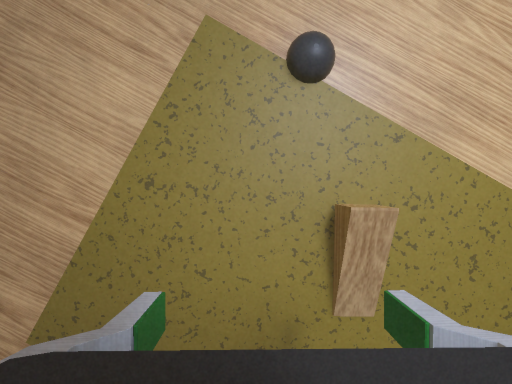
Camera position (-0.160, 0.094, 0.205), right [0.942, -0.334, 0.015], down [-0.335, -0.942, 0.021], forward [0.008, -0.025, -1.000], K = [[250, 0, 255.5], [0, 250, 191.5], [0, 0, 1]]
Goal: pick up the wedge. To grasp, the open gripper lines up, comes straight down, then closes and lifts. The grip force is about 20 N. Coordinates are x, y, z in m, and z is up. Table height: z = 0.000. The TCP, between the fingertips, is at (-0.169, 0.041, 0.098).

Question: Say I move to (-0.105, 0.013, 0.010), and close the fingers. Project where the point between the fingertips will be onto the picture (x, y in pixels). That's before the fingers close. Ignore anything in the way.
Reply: (352, 260)

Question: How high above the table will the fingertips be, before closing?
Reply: 0.010 m

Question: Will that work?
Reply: Yes.

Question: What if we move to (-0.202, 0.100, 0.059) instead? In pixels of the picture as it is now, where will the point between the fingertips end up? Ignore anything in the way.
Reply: (181, 200)

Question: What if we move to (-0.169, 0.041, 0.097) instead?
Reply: (275, 308)

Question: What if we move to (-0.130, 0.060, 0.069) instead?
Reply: (325, 228)
